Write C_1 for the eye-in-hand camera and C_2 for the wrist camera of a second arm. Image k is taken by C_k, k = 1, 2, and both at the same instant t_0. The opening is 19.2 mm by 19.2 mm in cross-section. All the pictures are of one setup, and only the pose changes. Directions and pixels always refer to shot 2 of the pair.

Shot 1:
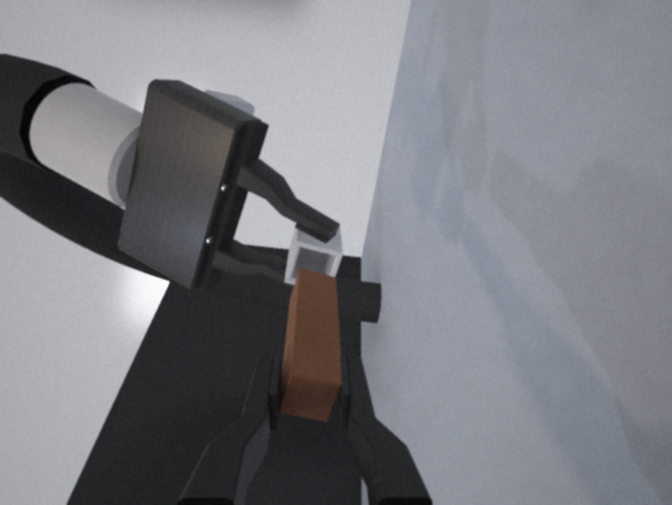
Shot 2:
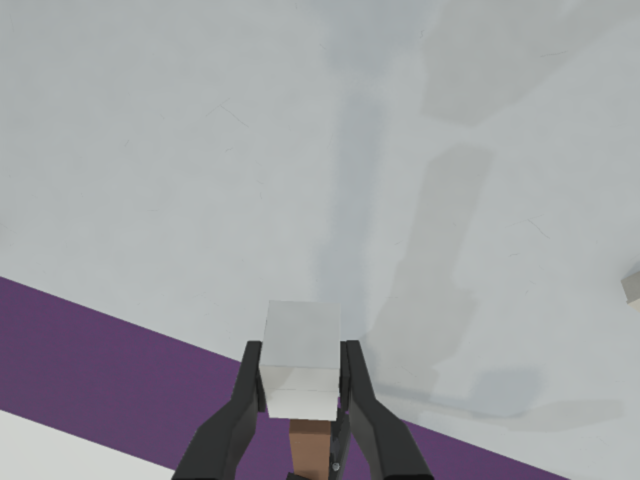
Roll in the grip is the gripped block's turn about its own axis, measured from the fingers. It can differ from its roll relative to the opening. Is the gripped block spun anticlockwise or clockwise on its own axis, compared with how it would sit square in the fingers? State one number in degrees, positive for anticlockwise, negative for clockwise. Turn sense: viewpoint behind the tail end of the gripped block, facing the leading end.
-15

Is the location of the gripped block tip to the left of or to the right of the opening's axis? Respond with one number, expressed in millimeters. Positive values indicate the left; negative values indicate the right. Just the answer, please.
-1.8

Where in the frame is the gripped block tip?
(310, 412)

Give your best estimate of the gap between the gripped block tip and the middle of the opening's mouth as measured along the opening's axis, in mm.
23.8 mm

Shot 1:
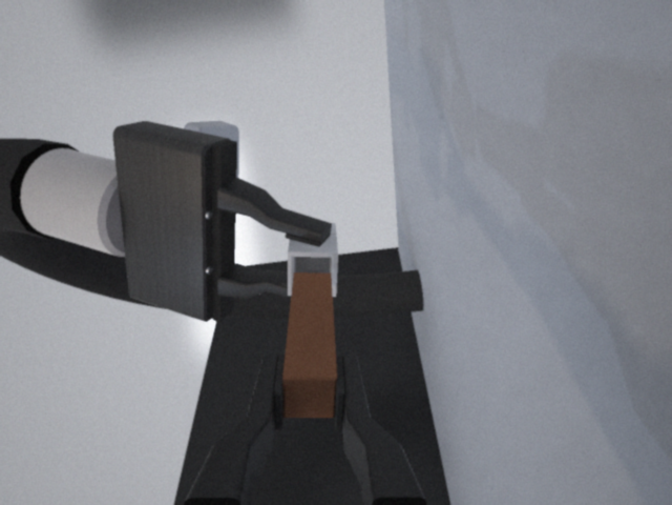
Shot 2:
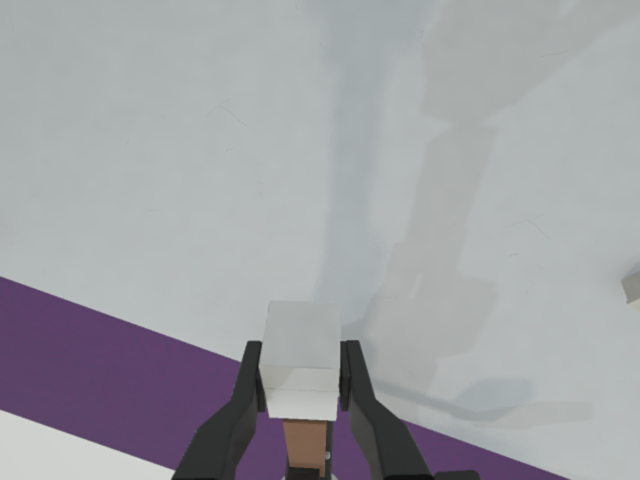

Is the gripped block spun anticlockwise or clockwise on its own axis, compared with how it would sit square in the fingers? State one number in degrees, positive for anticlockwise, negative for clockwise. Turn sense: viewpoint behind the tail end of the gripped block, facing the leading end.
0

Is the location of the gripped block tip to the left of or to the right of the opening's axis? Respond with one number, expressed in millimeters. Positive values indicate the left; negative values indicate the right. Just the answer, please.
0.0

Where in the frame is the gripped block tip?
(306, 401)

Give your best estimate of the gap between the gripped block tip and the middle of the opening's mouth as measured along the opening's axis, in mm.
13.8 mm

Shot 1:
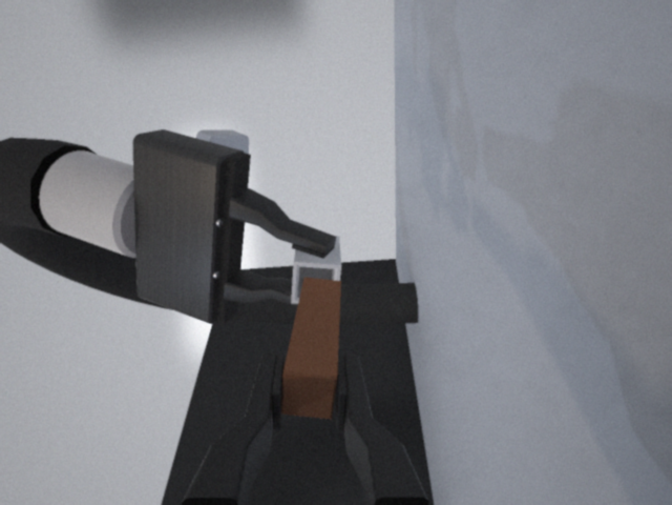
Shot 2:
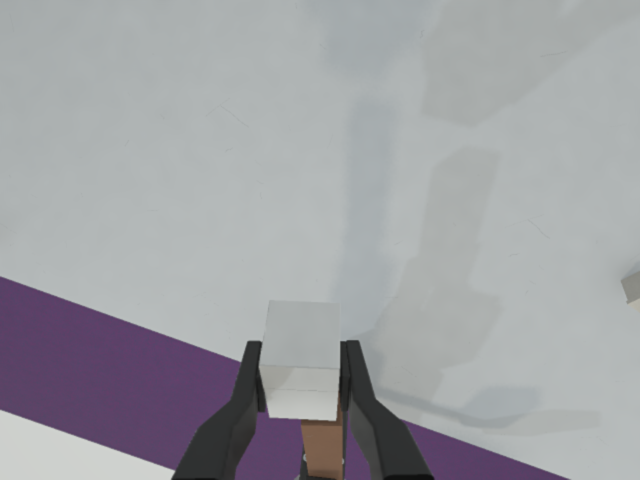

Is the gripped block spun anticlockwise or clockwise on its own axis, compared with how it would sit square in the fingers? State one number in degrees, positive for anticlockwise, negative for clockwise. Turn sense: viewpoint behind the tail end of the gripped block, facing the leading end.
-3

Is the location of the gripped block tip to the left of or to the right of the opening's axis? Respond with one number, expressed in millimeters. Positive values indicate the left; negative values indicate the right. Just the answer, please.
-7.0

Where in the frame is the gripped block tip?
(322, 405)

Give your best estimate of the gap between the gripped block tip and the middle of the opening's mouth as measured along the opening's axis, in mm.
22.3 mm

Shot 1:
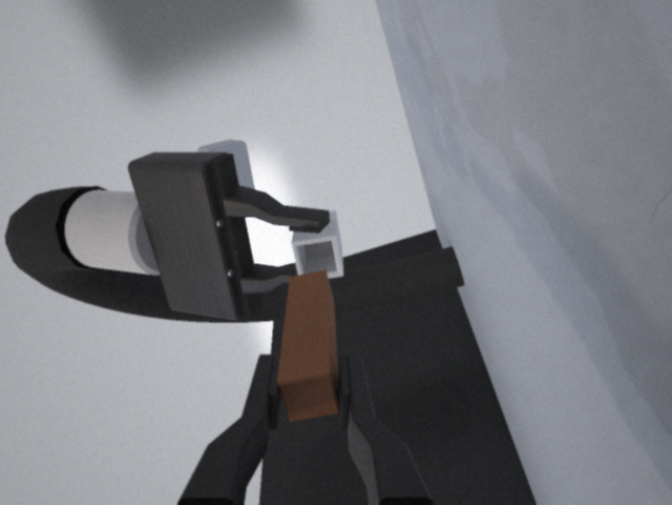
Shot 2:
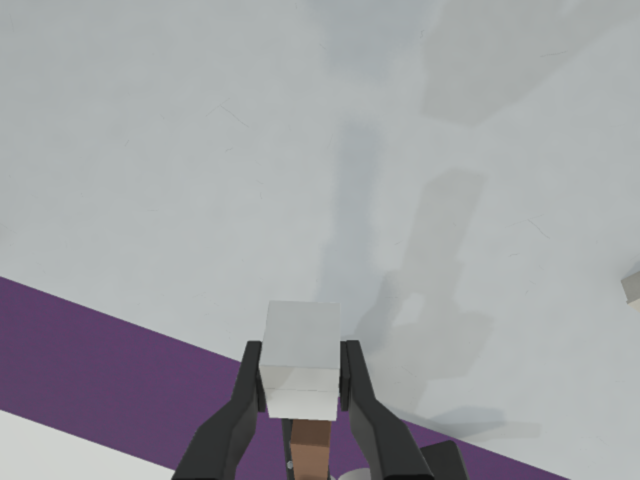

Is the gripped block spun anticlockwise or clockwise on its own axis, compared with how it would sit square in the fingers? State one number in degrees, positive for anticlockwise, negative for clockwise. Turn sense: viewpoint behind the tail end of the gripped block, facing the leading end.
14

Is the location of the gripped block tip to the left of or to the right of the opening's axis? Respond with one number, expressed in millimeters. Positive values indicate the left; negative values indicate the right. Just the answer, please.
-2.2

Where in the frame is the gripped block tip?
(311, 424)

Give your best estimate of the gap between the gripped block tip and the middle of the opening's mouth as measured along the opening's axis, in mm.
36.1 mm

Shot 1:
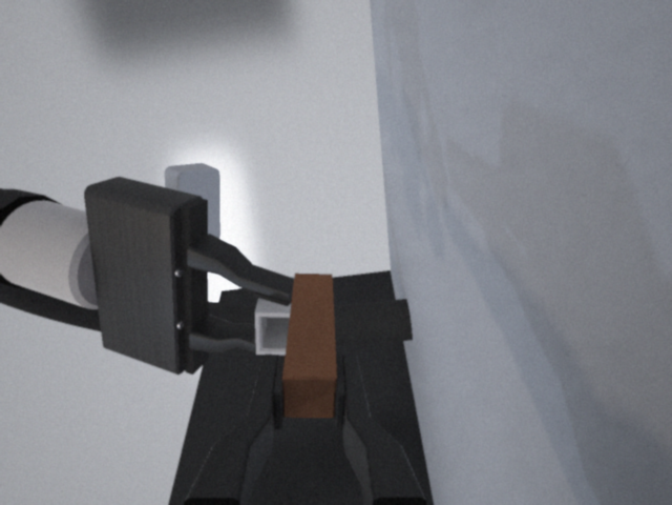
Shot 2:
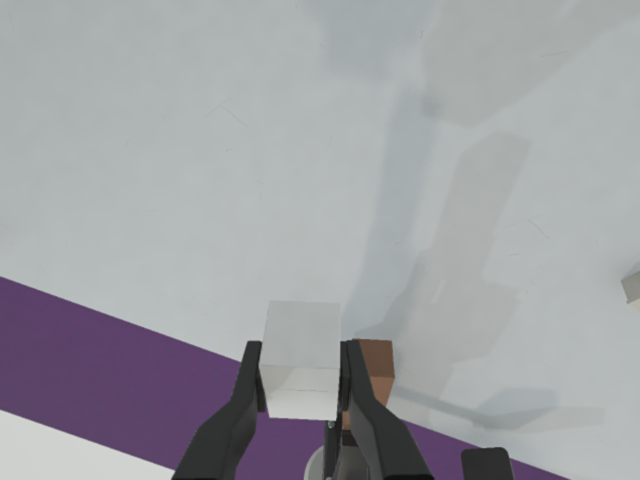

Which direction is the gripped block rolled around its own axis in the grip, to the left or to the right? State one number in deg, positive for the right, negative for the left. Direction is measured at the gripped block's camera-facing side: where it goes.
0

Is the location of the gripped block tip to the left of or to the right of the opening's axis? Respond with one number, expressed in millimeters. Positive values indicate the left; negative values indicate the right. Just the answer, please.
-27.0

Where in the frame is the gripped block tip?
(372, 356)

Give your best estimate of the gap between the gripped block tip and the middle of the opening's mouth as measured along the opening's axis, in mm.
2.4 mm
